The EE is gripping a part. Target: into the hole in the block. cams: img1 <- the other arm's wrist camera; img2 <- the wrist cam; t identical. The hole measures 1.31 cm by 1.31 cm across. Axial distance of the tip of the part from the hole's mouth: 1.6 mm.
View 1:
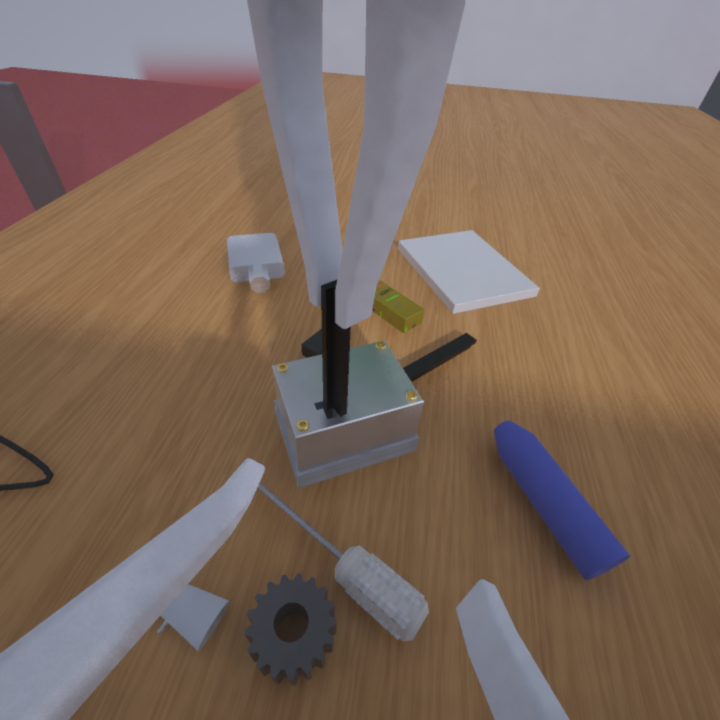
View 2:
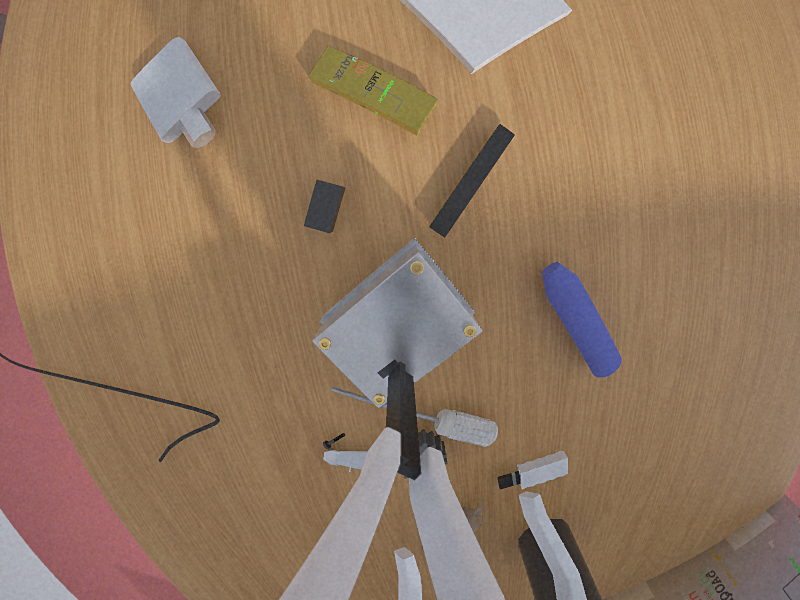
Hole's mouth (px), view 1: (328, 408)
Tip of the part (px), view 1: (337, 408)
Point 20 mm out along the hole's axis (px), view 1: (328, 384)
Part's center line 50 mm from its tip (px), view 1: (339, 340)
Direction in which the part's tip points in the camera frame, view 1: [-0.05, 0.71, 0.70]
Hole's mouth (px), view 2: (393, 373)
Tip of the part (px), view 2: (402, 373)
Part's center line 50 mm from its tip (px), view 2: (404, 425)
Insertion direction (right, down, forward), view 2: [-0.01, -0.26, 0.96]
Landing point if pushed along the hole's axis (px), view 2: (402, 372)
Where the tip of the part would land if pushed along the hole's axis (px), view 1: (337, 410)
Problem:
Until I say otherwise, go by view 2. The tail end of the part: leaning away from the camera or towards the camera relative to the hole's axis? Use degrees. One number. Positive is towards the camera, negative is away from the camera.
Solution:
0
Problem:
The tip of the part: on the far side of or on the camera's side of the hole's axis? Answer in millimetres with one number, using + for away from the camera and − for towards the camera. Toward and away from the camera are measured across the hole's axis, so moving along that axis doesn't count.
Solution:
-0.8
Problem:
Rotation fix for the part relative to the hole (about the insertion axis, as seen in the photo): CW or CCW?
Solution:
CW
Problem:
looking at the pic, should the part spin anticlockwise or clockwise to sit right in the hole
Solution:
clockwise
